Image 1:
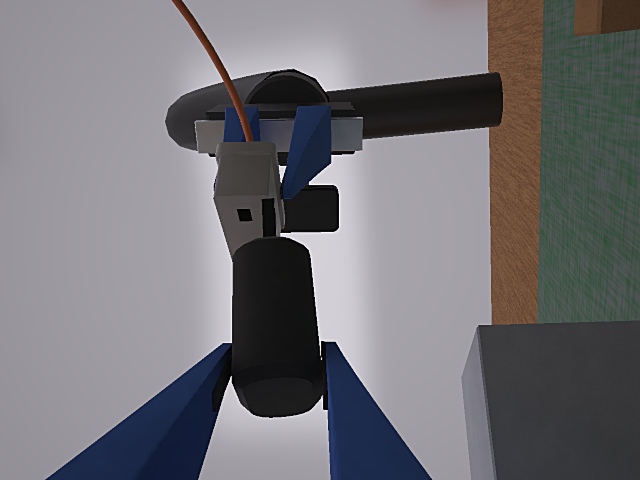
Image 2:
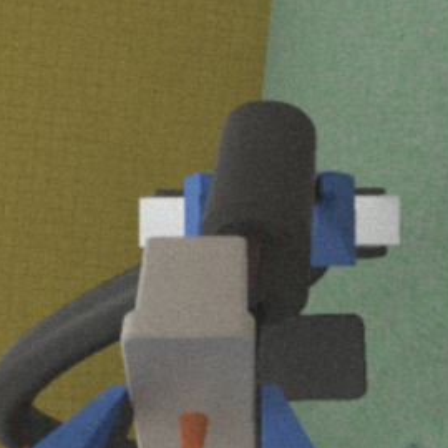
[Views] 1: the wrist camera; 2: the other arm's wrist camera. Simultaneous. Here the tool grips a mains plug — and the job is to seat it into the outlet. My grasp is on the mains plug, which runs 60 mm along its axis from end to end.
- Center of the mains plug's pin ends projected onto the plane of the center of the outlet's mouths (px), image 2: x=247, y=343
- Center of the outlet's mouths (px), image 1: x=249, y=234
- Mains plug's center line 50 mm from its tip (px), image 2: x=267, y=182
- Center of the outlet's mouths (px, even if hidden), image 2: x=201, y=316
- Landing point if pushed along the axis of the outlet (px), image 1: x=271, y=219
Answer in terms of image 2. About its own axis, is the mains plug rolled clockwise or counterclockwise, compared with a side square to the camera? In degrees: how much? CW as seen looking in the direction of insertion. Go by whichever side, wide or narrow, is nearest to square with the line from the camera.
Clockwise, 6.4°
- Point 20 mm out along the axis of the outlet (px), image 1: x=244, y=282
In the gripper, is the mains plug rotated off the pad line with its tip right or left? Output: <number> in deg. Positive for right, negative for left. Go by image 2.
-4.6
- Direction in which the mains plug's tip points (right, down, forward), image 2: [-0.09, 0.66, -0.74]
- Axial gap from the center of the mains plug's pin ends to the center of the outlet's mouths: 2.0 mm
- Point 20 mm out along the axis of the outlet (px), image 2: x=205, y=246
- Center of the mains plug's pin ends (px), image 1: x=271, y=224
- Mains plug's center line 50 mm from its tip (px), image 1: x=278, y=363
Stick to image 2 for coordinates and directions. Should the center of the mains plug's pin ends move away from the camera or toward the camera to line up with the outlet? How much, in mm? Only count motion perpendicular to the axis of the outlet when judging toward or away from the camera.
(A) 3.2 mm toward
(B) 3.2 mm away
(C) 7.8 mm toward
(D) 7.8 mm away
C
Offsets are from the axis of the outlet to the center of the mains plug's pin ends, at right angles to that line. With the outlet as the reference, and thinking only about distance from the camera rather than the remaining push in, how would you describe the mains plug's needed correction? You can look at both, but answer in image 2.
Closer to the camera
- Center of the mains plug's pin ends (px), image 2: x=247, y=336
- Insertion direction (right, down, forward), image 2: [0.00, 0.67, -0.75]
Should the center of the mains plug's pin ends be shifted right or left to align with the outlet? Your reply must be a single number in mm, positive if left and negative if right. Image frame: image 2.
9.4
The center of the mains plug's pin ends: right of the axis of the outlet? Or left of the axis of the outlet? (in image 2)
Right
